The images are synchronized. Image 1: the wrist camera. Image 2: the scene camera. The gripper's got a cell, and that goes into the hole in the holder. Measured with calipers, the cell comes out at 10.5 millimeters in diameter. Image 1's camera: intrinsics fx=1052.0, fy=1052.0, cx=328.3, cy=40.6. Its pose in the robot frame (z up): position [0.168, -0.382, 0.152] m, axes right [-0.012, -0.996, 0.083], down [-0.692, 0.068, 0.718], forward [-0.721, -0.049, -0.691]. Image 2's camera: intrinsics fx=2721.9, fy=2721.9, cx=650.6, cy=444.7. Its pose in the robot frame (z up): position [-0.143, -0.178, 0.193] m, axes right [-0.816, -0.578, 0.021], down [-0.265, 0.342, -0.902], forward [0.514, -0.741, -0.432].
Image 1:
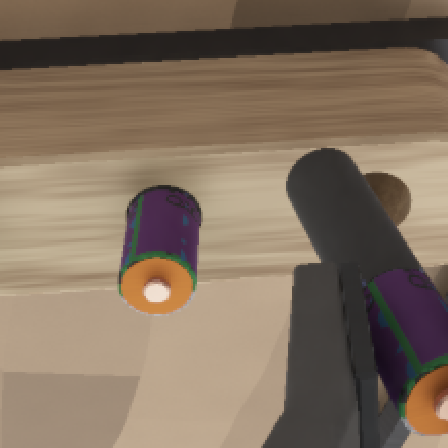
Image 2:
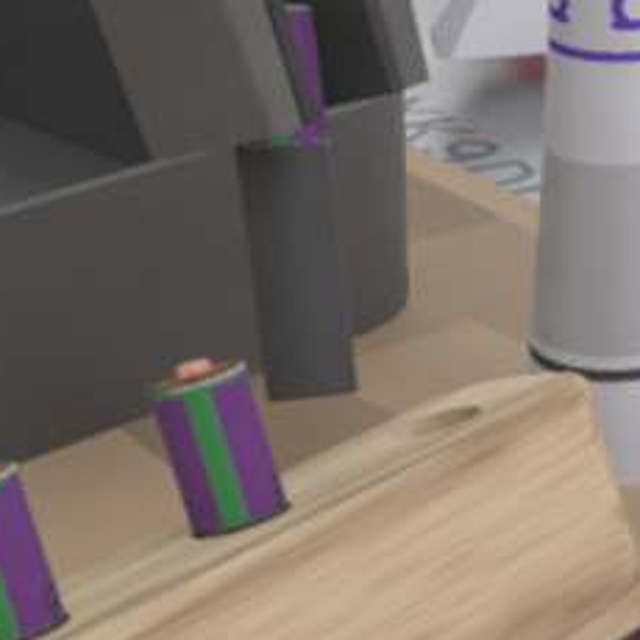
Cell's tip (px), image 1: (320,179)
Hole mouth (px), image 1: (374,203)
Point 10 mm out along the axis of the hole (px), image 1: (382,243)
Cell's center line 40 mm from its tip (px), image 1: (432,373)
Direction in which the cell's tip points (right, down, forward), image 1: [-0.31, -0.41, 0.86]
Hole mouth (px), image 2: (434,422)
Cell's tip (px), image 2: (312,397)
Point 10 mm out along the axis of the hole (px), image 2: (409,339)
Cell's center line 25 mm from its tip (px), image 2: (285,178)
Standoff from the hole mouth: 7 mm
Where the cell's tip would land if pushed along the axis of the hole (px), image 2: (329,452)
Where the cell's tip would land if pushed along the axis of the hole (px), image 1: (317,154)
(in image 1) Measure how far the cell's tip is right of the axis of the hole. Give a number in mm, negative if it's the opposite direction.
-7
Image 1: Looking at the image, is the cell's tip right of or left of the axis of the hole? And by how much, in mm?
Left, 7 mm
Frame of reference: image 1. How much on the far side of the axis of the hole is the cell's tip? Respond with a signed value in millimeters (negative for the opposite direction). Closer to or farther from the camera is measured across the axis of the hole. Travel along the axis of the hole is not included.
-10
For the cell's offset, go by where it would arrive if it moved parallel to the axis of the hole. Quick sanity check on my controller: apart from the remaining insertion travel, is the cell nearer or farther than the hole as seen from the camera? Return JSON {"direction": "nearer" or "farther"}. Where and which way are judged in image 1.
{"direction": "nearer"}
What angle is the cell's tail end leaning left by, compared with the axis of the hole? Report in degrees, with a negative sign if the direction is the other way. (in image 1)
-13
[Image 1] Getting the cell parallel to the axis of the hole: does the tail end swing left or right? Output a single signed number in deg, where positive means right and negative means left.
-13
